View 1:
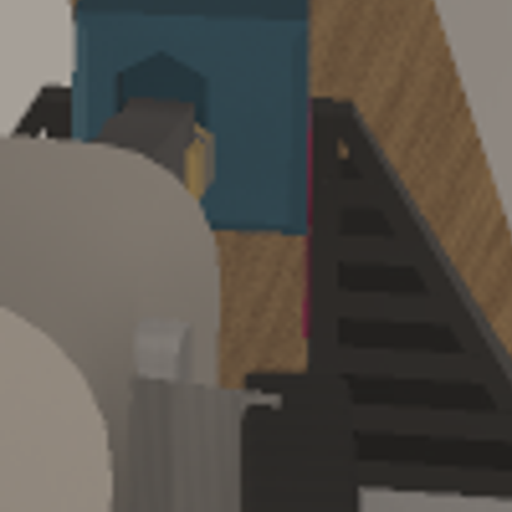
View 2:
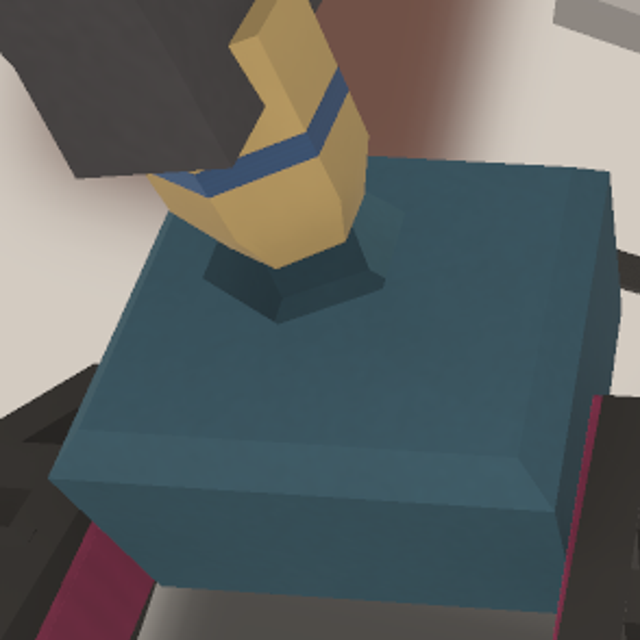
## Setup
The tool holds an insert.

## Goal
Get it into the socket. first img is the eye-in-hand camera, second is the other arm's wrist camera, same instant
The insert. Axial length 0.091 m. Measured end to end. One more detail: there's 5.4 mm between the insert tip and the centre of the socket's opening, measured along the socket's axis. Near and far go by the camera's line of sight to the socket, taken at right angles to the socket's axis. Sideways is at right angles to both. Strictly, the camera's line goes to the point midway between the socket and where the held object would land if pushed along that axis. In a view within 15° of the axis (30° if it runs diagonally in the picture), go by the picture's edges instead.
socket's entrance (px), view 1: (161, 102)
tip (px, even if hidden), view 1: (177, 147)
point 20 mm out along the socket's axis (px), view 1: (147, 165)
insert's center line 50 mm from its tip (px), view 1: (59, 297)
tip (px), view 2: (297, 221)
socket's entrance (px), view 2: (306, 244)
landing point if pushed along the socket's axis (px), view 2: (328, 288)
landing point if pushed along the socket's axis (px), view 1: (180, 130)
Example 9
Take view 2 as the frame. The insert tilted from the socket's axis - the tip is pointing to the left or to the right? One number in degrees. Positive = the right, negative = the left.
4
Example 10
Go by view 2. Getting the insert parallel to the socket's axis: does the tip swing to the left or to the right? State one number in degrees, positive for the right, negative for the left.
-4
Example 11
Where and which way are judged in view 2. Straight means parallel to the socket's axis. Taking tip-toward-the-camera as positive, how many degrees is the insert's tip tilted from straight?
9 degrees
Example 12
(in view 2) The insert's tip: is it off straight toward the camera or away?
Toward, by 9°.
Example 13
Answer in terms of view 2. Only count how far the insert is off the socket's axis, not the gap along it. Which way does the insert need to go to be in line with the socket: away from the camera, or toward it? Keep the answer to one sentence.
It needs to go away from the camera.
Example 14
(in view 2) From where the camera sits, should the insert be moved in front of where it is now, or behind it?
behind
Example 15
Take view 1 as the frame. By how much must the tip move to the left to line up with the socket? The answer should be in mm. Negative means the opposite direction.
3
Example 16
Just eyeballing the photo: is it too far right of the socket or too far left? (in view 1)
It's too far right.
